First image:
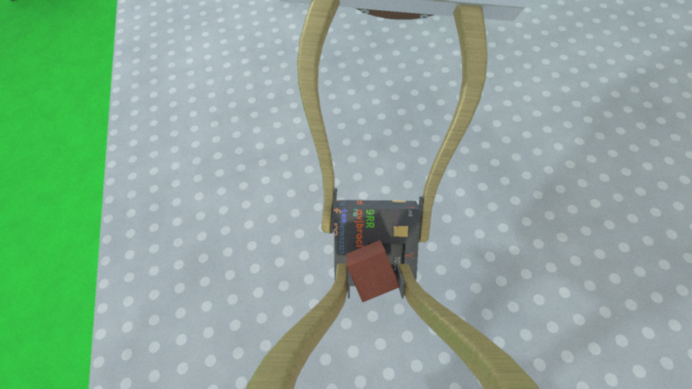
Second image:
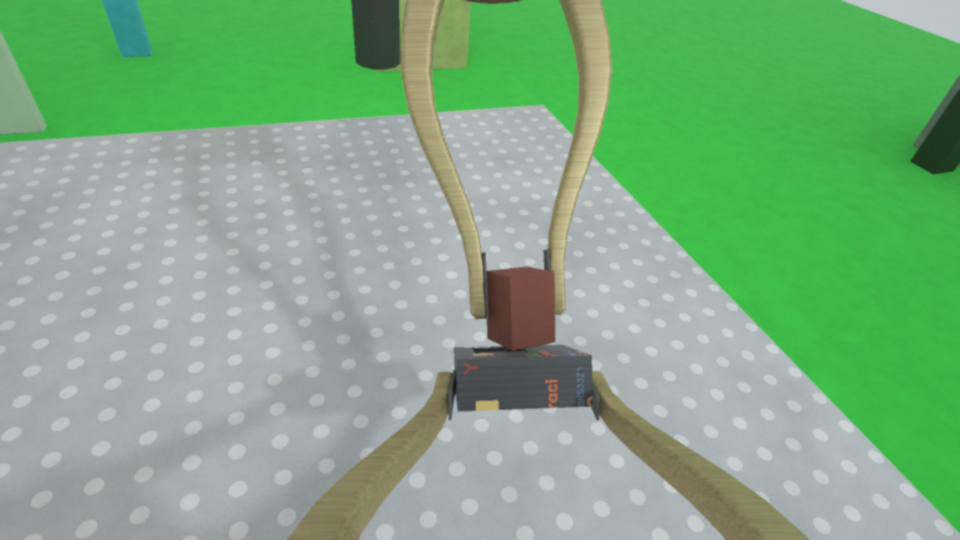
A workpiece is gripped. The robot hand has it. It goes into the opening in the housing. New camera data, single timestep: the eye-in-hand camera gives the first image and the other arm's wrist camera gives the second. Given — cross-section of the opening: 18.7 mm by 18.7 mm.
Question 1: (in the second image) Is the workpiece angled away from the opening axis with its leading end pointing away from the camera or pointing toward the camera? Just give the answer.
Away

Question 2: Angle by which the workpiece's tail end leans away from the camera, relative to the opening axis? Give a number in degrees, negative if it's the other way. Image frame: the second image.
-11

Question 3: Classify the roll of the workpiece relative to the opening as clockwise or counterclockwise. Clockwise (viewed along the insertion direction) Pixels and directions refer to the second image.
Counterclockwise

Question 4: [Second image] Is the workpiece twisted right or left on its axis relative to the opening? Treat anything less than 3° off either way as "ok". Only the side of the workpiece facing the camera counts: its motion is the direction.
Right

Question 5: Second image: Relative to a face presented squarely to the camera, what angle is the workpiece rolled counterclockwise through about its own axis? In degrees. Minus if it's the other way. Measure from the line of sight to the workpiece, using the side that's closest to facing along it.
31

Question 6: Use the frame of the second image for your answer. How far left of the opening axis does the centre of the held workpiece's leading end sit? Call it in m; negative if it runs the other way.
-0.0079

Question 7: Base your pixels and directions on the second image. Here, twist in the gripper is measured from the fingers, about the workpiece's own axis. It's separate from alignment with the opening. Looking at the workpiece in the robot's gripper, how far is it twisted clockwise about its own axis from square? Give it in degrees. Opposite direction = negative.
-23

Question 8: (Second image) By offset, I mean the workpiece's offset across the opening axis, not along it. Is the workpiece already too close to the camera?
No
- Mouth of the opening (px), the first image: (386,260)
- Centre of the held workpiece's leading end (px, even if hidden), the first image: (370,263)
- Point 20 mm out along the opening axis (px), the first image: (388,278)
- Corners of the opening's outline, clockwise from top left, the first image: (367,243), (405,243), (403,277), (367,277)
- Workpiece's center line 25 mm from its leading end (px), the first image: (373,276)
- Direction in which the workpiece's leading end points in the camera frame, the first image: [0.00, -0.07, 1.00]
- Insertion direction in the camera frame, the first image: [0.03, -0.26, 0.96]
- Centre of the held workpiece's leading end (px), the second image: (520,341)
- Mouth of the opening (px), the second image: (499,349)
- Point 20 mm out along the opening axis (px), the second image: (497,293)
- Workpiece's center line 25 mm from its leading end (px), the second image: (519,273)
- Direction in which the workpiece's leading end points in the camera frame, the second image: [0.03, 0.99, 0.16]
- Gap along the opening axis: 0.0027 m
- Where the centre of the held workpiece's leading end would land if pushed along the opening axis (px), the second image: (520,348)
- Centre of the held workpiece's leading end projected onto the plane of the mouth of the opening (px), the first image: (370,260)
